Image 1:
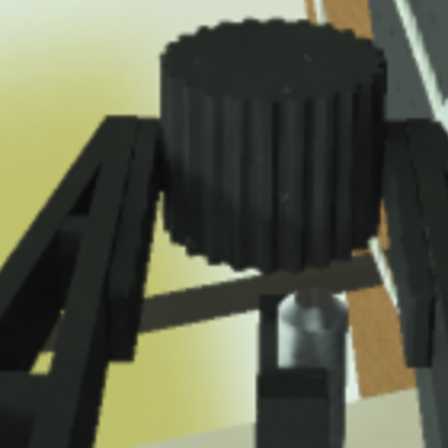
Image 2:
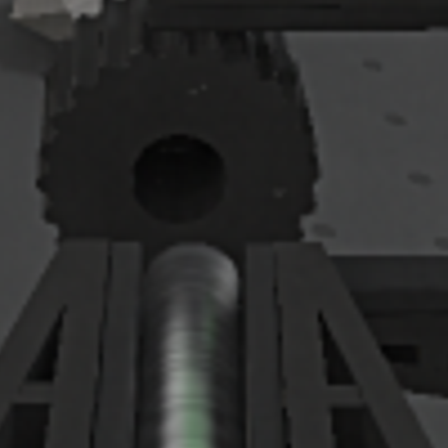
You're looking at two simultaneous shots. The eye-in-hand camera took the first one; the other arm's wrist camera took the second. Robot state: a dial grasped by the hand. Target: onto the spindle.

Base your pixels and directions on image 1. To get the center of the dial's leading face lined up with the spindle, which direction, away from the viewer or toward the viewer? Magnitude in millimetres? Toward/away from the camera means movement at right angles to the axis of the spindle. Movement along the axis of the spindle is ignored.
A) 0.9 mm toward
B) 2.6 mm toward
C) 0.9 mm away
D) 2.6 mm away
A

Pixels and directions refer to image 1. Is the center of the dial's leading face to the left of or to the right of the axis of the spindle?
Left

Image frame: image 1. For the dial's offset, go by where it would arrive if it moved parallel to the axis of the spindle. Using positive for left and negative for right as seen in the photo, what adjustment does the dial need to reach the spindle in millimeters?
-4.2 mm

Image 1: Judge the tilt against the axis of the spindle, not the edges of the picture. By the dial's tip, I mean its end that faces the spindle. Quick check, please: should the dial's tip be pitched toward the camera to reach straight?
No
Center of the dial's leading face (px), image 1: [271, 219]
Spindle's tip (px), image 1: [313, 298]
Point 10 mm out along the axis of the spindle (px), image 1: [315, 208]
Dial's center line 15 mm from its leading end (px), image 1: [272, 75]
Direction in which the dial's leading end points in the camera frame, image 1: [0.00, 0.93, 0.38]
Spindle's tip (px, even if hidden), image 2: [191, 278]
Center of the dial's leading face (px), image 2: [179, 179]
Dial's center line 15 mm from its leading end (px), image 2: [173, 108]
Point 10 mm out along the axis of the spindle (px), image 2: [192, 221]
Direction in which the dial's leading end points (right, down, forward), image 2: [0.04, 0.36, -0.93]
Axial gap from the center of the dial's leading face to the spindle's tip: 8.1 mm
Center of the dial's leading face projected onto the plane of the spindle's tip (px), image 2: [177, 224]
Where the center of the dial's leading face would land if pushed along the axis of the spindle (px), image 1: [270, 292]

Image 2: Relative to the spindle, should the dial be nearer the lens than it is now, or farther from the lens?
Farther

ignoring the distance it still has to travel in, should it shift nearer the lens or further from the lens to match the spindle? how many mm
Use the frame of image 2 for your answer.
further from the lens, 4.2 mm
